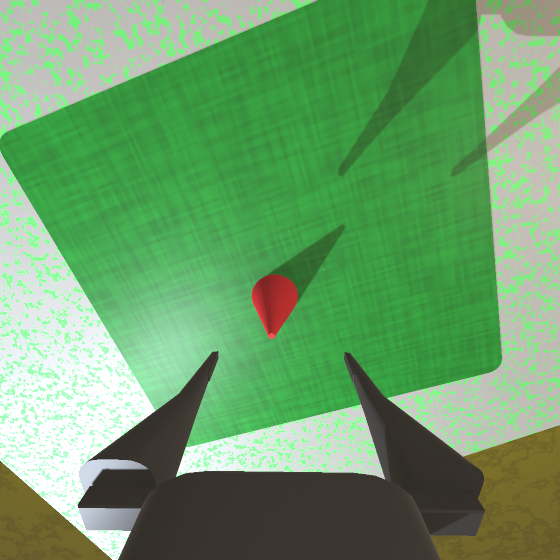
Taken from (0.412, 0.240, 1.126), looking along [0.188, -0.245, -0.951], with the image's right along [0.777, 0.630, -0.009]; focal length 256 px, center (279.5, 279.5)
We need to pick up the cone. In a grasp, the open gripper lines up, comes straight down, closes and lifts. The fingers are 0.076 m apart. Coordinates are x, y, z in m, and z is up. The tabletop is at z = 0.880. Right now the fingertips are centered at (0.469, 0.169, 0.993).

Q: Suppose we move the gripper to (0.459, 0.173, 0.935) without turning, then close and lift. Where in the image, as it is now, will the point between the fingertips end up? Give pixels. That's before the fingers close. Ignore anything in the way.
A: (274, 302)

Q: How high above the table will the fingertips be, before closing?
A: 0.055 m

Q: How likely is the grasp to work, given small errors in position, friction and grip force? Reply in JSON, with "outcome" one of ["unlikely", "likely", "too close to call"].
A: {"outcome": "unlikely"}

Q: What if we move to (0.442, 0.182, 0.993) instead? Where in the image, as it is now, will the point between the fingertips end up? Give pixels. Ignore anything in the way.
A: (259, 313)

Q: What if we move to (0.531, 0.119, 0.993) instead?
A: (304, 451)

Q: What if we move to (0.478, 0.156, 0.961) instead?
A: (279, 348)

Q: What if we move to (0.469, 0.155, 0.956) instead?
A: (269, 338)
